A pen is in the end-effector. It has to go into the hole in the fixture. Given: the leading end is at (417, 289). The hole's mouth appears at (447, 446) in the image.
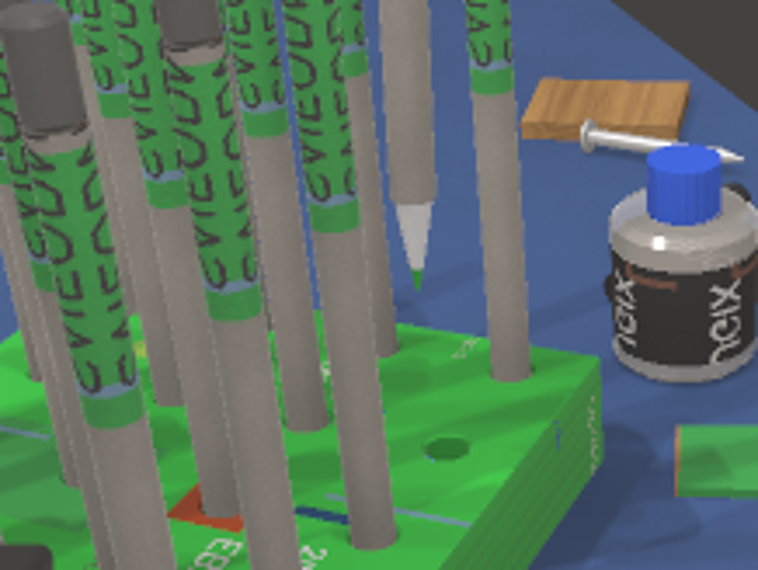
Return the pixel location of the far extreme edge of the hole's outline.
(446, 434)
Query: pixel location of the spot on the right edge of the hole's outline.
(470, 444)
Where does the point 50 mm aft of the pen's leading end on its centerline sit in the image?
(403, 8)
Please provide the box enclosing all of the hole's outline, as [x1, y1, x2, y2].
[424, 434, 470, 459]
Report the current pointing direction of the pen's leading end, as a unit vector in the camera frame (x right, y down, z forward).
[-0.01, 0.85, 0.53]
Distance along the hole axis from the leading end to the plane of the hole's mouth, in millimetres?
33.4 mm
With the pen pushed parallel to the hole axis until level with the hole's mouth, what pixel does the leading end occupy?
(433, 450)
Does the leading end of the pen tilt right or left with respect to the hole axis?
left
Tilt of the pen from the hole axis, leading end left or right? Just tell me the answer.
left
